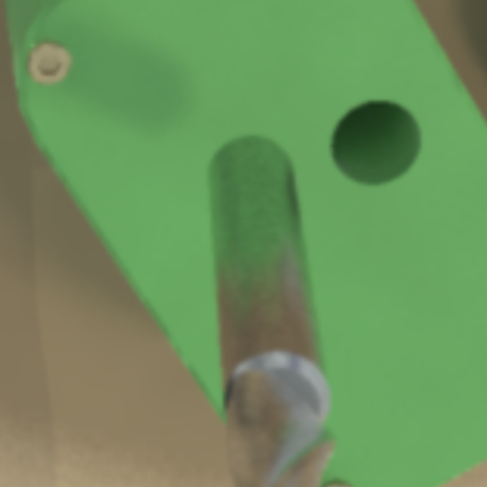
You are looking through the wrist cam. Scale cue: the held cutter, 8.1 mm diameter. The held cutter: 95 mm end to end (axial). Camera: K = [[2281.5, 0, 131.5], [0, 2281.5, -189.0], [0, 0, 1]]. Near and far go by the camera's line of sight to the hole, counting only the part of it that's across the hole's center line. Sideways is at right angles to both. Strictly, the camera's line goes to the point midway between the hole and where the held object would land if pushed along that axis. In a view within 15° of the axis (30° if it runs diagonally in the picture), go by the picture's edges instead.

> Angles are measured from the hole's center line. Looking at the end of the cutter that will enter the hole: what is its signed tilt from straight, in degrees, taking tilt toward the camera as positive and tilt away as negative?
-3°
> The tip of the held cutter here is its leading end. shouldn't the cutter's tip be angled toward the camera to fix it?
yes
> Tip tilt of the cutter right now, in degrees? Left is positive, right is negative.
-5°
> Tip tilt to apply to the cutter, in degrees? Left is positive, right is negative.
+5°
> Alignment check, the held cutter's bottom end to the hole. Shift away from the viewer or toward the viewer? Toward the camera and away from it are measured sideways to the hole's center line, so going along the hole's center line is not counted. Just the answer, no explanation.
Away
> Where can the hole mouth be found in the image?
(376, 142)
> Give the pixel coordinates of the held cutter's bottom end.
(250, 172)
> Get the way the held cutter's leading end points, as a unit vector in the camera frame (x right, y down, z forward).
[0.00, -0.26, 0.96]
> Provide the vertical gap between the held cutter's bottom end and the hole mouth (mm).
8.2
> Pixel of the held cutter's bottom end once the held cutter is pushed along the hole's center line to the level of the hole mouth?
(237, 136)
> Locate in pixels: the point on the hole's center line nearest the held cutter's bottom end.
(394, 178)
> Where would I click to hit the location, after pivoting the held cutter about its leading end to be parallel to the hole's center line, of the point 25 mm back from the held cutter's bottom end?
(296, 299)
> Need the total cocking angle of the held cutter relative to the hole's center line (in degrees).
6
